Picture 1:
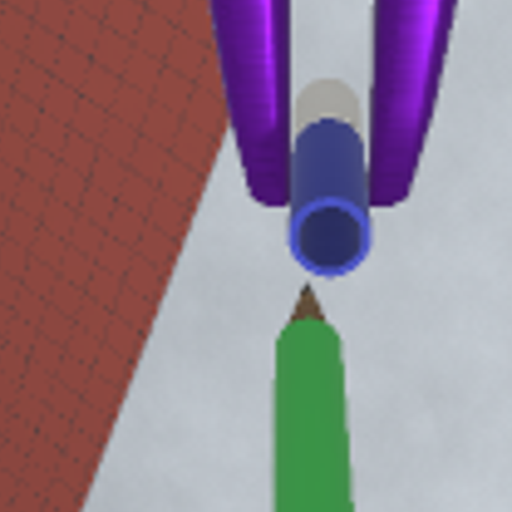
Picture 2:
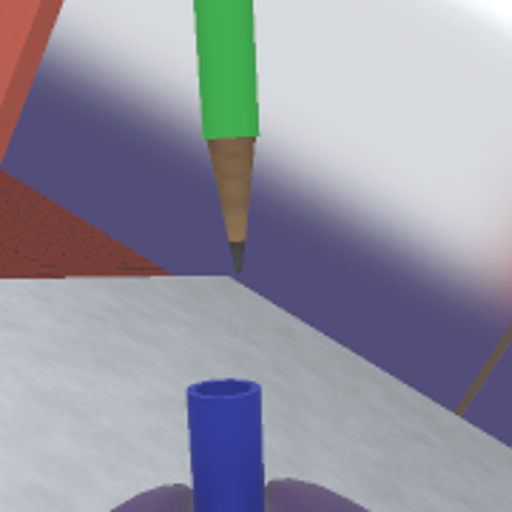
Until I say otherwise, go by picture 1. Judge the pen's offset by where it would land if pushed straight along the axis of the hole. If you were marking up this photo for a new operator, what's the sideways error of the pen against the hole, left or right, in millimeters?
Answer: Left, 3.6 mm
